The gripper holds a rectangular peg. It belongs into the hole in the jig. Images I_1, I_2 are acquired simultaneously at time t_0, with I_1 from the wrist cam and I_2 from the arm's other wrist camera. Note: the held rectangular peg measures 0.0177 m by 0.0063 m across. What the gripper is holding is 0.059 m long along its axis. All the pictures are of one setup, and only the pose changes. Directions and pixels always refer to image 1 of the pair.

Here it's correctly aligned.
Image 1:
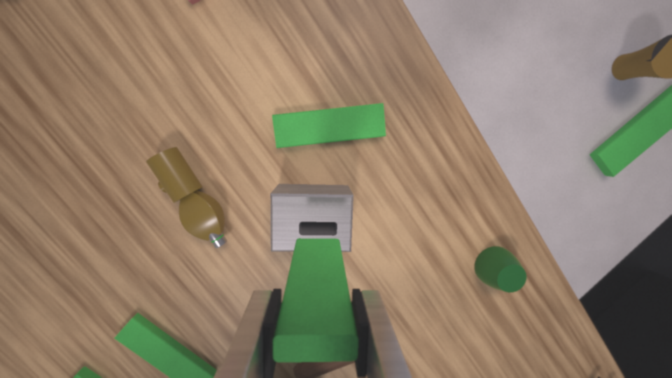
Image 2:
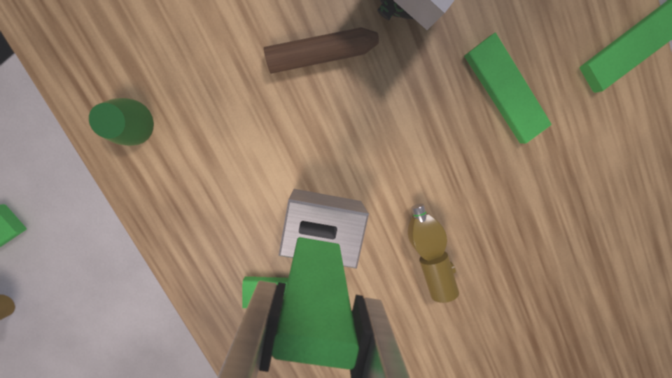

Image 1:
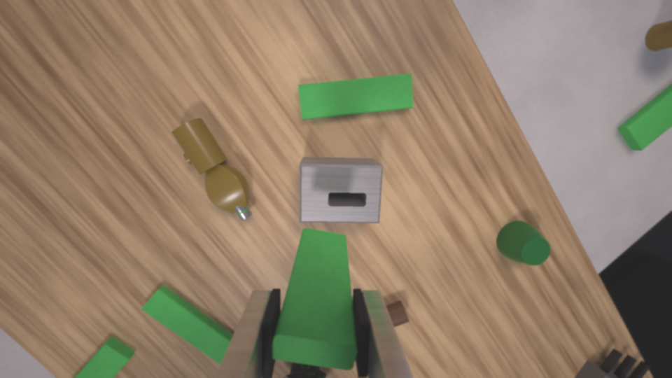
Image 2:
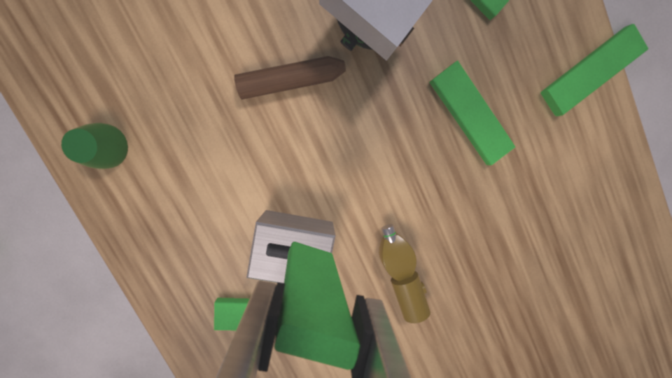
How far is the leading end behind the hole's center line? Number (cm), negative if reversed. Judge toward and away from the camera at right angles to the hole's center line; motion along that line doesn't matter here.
+0.75

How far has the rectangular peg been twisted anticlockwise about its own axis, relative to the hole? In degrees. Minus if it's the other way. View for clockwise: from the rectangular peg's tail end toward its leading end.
-9
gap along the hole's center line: 2.42 cm
